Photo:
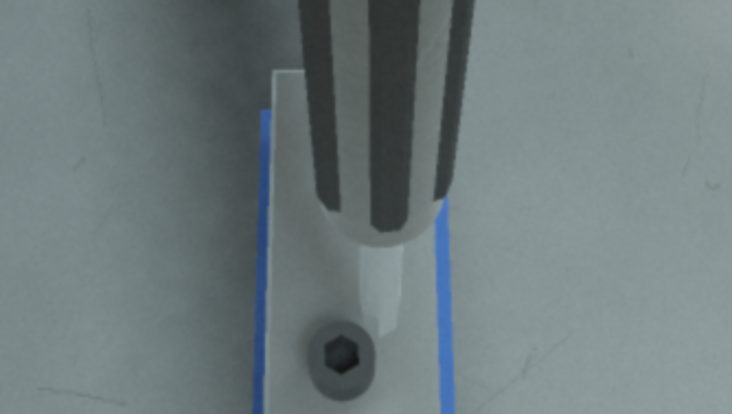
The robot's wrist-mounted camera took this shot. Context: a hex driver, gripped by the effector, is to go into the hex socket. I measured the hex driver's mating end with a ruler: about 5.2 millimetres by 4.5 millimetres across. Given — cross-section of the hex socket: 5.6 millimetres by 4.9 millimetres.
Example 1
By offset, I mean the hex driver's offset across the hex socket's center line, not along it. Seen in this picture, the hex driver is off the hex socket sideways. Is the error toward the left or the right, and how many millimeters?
Toward the right, 5.3 mm
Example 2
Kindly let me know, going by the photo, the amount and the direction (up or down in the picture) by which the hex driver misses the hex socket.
Up, 1.4 mm
